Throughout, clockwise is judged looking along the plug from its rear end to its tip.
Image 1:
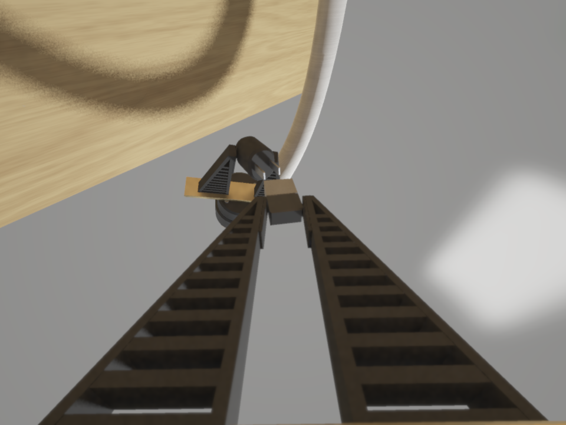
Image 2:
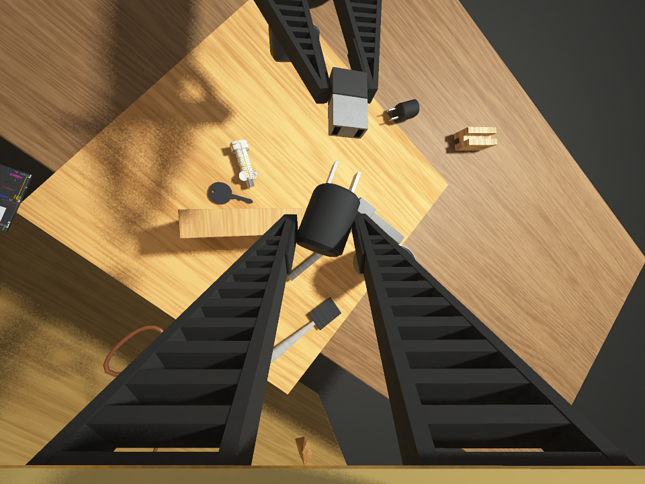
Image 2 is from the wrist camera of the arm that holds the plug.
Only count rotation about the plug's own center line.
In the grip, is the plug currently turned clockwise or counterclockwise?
Clockwise
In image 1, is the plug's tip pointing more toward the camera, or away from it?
Toward
